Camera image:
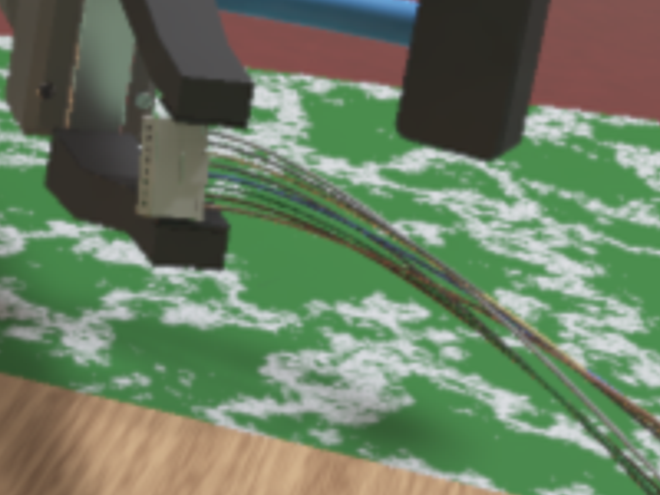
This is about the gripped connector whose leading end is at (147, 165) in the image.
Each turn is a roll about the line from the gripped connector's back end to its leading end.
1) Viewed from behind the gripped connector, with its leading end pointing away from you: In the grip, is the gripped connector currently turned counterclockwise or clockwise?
clockwise
